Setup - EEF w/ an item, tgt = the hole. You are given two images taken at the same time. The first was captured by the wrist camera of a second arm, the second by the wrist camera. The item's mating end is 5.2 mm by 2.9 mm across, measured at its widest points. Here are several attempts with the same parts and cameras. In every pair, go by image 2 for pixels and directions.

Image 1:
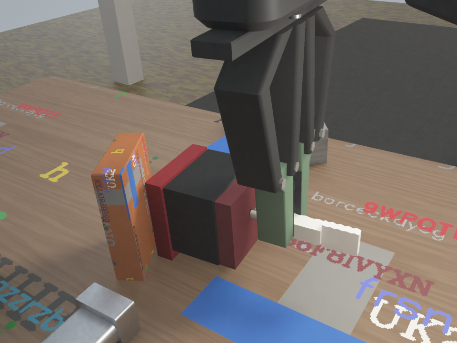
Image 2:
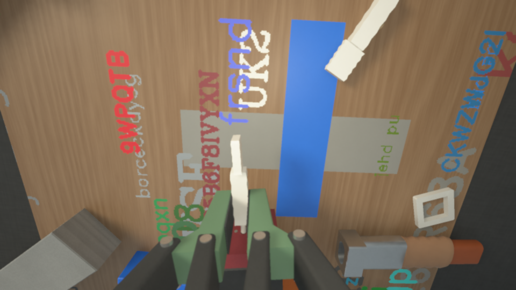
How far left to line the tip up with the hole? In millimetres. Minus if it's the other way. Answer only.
0.0
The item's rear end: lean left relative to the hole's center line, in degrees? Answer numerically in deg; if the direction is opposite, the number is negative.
0

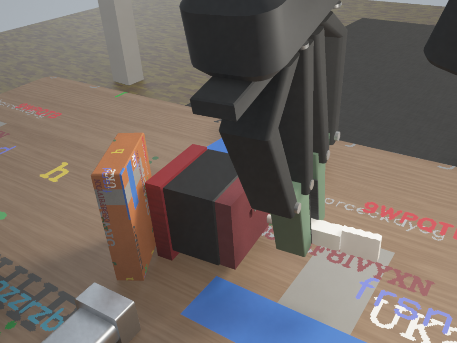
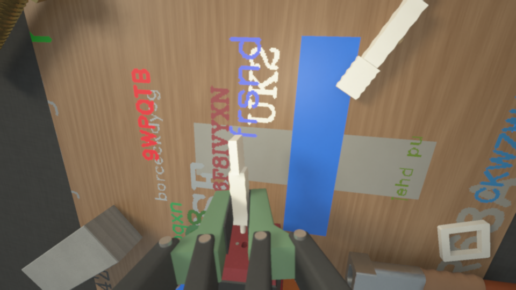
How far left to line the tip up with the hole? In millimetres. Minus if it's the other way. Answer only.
0.0
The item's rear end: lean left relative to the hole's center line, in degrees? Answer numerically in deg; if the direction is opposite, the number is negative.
0

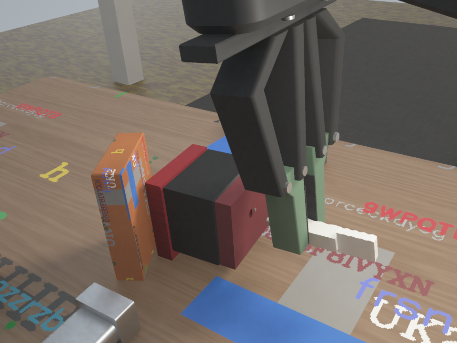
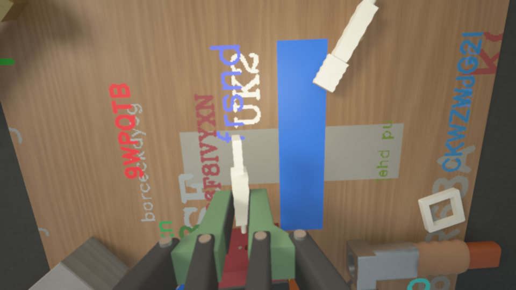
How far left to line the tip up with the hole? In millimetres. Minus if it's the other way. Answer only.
-0.7
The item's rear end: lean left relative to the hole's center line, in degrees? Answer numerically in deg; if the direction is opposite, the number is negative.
-4

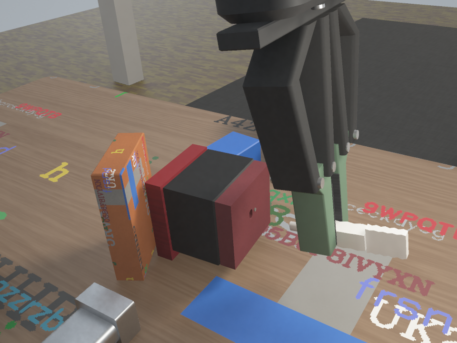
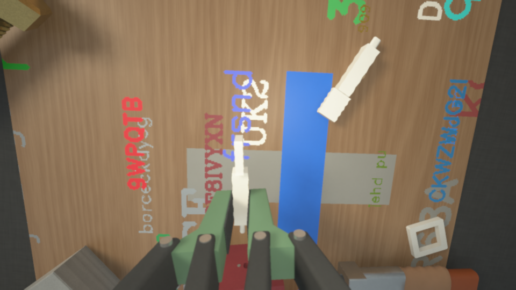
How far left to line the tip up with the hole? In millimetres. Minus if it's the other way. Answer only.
-0.9
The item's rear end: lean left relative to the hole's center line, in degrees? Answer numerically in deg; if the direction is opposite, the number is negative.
-2

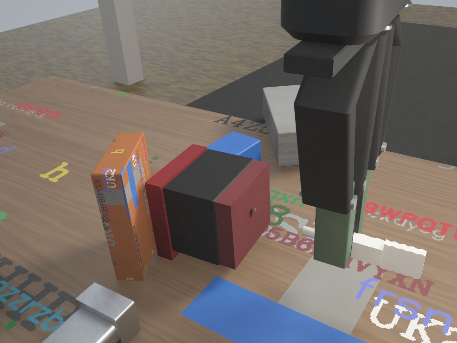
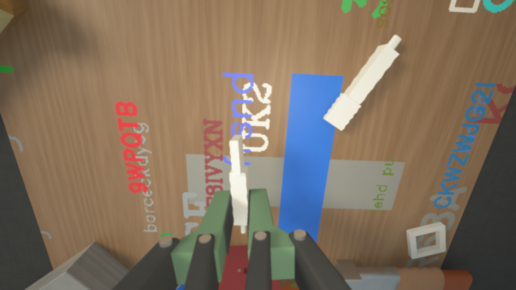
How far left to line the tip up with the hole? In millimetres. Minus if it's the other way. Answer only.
+0.4
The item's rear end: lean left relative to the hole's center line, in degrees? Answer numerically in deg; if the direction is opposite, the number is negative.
0
